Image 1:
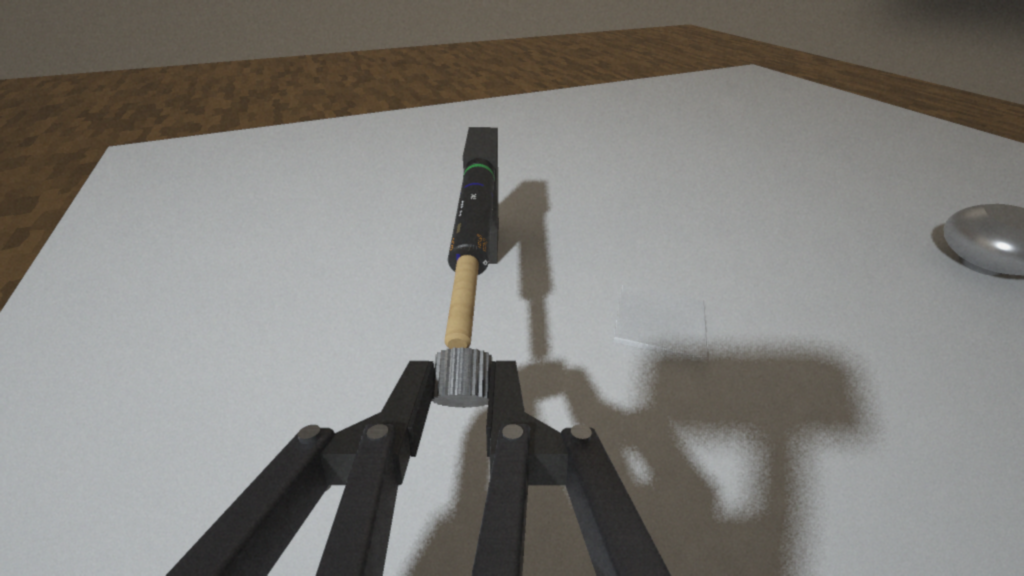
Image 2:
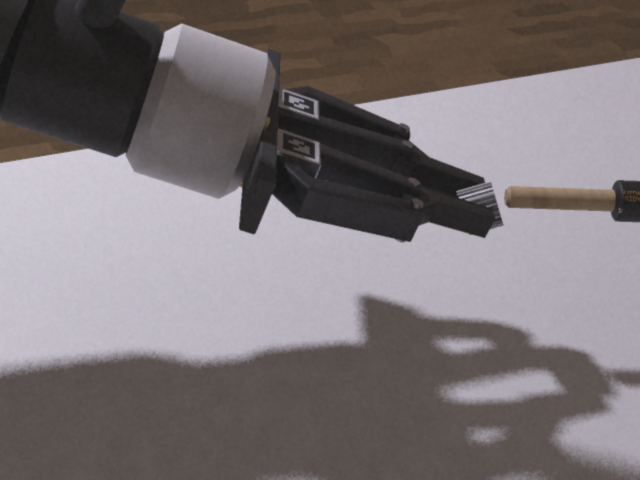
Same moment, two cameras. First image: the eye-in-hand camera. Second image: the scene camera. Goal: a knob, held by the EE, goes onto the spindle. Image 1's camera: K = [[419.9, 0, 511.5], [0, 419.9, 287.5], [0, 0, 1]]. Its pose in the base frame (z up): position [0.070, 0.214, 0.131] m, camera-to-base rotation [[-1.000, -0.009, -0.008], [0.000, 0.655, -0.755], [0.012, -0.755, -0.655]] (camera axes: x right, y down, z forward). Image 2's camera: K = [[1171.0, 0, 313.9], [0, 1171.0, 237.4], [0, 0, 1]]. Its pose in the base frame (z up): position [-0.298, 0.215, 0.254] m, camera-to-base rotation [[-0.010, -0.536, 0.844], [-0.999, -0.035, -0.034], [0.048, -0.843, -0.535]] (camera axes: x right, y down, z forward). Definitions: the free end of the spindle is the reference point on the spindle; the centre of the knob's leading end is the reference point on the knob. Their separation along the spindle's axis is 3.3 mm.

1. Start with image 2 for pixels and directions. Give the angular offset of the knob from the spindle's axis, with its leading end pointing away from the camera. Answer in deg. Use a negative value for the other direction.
-11
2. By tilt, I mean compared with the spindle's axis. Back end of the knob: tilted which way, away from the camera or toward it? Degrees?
Away from the camera, 11°
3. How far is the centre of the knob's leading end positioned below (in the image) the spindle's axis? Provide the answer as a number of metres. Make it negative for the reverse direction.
0.0027
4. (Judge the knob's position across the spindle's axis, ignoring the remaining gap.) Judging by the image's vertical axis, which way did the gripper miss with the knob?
Down
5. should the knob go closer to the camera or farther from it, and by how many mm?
farther from the camera, 1.1 mm
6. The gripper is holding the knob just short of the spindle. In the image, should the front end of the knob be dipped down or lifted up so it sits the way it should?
down
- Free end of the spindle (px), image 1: x=457, y=345
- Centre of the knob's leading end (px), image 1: x=464, y=357
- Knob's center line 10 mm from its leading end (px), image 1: x=462, y=389
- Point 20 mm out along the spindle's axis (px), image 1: x=450, y=400
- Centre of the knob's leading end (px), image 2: x=497, y=203
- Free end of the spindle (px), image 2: x=505, y=196
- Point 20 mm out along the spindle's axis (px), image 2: x=453, y=194
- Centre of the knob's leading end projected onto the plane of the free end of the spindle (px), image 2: x=506, y=203
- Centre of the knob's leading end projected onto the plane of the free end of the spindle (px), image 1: x=465, y=348
